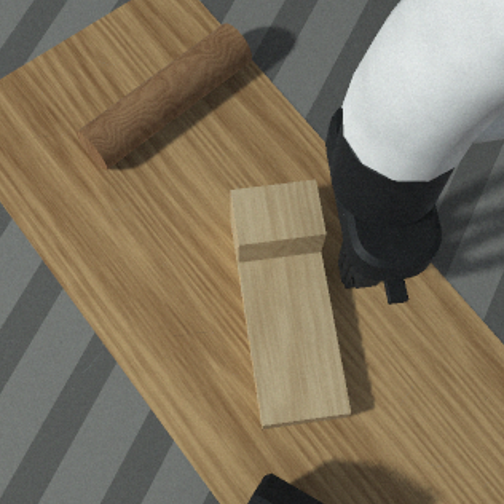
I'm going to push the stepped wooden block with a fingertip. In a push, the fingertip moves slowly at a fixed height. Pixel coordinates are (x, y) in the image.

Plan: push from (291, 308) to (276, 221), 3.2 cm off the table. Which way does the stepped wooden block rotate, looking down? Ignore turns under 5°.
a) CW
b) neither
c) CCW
b
